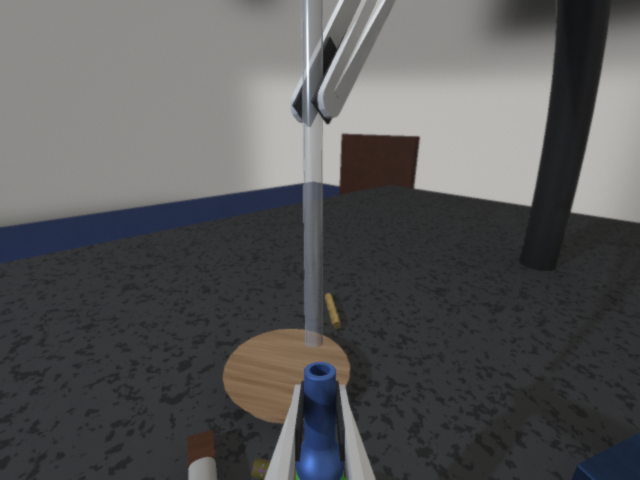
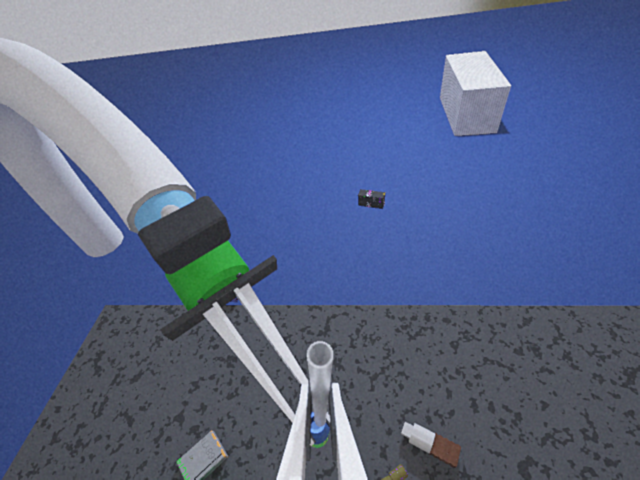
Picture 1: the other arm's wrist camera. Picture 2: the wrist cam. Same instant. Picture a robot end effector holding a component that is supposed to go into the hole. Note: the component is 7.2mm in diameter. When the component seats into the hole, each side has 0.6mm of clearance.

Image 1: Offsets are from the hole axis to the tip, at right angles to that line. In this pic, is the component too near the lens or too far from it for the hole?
Too far

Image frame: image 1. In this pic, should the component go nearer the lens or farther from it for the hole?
Nearer

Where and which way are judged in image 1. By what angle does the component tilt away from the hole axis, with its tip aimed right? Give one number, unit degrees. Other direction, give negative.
0.1

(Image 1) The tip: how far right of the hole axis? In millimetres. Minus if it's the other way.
-2.3

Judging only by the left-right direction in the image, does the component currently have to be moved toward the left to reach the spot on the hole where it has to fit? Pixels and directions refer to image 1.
No
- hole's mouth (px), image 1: [319, 369]
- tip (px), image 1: [314, 343]
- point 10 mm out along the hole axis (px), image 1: [319, 346]
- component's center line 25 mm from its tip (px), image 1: [313, 283]
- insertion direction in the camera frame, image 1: [0.00, 0.99, 0.17]
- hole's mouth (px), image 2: [315, 422]
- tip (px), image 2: [320, 420]
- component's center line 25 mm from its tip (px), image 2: [320, 415]
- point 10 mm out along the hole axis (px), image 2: [315, 420]
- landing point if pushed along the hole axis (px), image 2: [320, 422]
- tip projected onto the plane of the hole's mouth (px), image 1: [314, 367]
